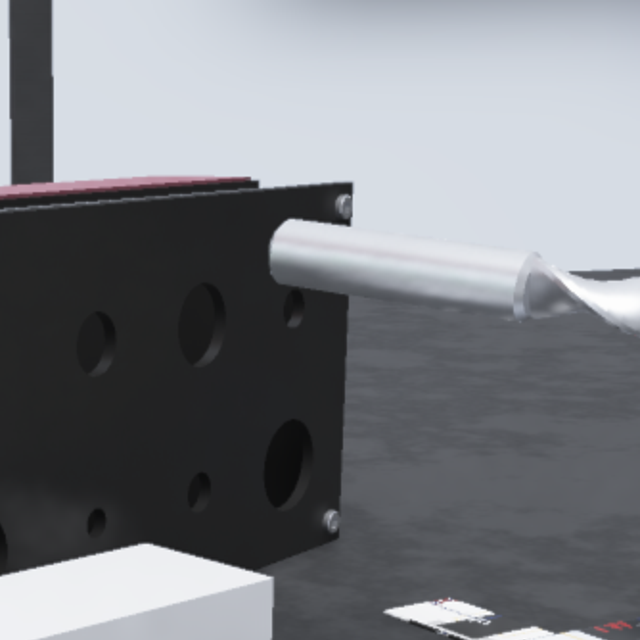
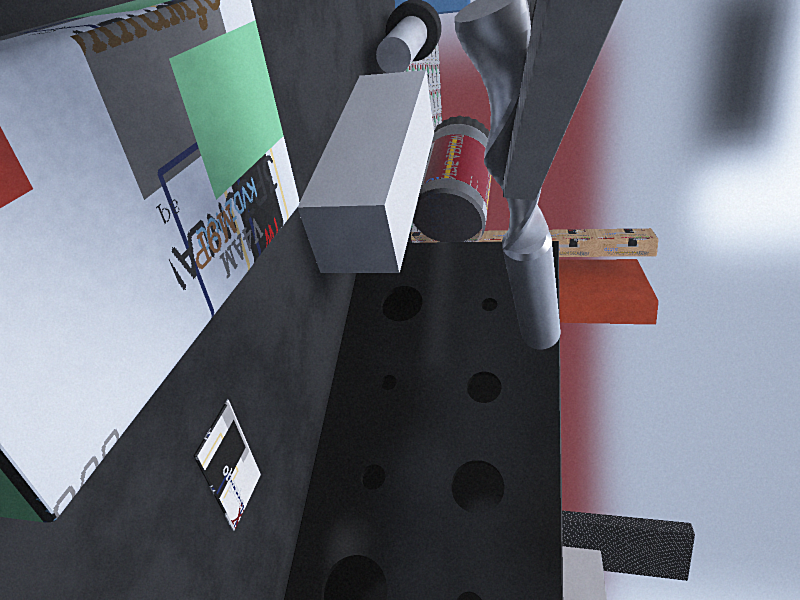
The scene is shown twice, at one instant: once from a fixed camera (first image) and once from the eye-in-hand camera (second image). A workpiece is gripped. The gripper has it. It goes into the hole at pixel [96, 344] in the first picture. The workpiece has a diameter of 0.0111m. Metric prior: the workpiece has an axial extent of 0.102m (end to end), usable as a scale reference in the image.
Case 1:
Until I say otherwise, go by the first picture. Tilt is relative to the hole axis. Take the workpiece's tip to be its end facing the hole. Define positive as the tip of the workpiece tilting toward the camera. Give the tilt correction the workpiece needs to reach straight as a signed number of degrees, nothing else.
-3
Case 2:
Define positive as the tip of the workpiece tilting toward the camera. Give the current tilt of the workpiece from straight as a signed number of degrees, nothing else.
3
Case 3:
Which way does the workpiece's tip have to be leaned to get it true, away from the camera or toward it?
Away
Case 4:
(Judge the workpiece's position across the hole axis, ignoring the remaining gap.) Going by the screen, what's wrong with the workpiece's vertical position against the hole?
It's high
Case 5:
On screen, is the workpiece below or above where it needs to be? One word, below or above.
above
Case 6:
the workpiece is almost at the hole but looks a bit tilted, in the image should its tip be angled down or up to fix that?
its tip should be angled down.
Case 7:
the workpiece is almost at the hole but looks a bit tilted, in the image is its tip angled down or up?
its tip is angled up.
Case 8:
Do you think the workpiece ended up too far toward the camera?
Yes
